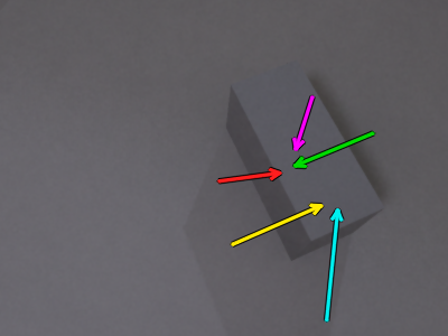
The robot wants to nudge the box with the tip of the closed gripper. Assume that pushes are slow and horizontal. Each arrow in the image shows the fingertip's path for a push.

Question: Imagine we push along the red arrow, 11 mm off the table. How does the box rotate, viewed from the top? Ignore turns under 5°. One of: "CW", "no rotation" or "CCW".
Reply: no rotation
